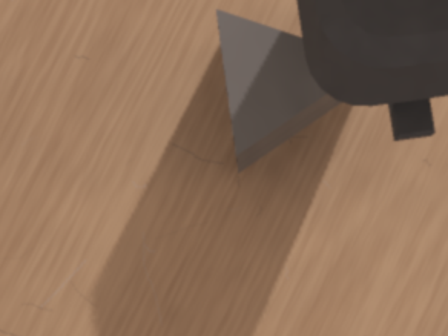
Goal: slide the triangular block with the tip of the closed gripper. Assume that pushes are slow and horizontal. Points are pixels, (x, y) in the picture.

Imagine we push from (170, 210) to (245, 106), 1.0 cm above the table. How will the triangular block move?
It slides along with almost no turn.
